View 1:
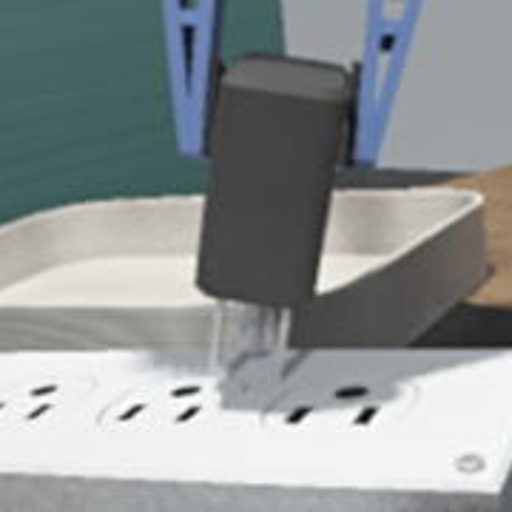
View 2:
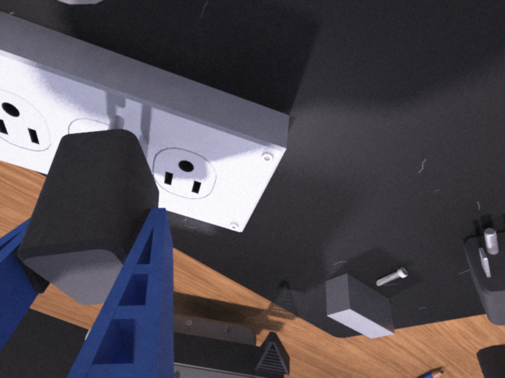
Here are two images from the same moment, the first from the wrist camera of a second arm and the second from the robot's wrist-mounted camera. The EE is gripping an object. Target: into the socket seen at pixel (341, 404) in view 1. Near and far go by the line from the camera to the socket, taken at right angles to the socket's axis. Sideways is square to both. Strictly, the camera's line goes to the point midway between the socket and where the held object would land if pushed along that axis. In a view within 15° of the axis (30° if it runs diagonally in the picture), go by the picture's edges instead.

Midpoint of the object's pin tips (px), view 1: [248, 360]
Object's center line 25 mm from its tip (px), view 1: [263, 242]
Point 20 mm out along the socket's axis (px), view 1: [327, 298]
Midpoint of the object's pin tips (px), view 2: [123, 132]
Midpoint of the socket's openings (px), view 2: [184, 175]
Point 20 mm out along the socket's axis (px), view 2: [169, 210]
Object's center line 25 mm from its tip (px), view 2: [113, 182]
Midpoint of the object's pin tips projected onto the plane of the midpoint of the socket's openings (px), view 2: [126, 128]
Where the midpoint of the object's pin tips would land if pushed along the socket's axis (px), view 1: [250, 373]
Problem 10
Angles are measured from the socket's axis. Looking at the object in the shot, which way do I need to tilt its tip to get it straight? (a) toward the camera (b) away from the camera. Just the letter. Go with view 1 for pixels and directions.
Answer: a
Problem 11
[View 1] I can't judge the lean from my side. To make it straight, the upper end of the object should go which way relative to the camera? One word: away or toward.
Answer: away
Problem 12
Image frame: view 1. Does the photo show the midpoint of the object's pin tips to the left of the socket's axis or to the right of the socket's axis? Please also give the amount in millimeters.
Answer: Left, 16.4 mm
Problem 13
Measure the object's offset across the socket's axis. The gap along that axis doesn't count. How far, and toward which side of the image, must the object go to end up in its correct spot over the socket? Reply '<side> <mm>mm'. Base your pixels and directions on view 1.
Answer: right 16.4mm
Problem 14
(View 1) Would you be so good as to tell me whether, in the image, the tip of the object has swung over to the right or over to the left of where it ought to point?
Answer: It has swung 15° over to the left.
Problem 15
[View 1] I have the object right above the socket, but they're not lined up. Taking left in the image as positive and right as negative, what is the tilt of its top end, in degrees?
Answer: -15°
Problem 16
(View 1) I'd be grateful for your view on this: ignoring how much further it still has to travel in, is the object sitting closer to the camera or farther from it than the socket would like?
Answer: farther
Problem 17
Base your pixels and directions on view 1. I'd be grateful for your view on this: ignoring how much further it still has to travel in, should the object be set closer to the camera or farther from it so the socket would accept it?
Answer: closer
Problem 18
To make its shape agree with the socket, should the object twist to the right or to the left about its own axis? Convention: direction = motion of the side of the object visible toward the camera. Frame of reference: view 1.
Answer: Left
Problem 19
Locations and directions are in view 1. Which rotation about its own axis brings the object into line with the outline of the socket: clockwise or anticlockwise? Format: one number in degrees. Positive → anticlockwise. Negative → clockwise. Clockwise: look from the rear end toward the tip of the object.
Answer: -19
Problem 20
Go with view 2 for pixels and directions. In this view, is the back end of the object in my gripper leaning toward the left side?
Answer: No
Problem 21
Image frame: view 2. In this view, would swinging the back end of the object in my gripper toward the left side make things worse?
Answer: No
